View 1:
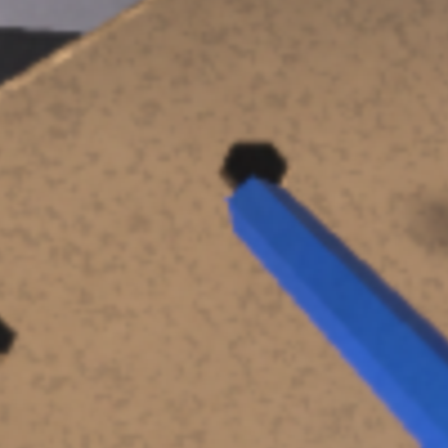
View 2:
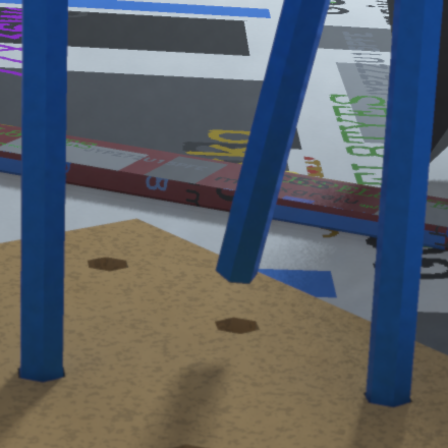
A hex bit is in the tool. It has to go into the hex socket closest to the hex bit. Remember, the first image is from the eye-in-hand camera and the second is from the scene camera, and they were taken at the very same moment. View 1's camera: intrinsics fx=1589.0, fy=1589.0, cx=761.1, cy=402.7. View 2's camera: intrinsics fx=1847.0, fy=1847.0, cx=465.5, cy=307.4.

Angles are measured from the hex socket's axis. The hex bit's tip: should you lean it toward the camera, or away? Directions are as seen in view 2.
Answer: toward
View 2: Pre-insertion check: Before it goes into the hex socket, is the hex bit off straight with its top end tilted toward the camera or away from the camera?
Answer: Its top end is tilted 13° toward the camera.
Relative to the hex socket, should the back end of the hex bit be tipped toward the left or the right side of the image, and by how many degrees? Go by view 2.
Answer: Toward the left side, 10 degrees
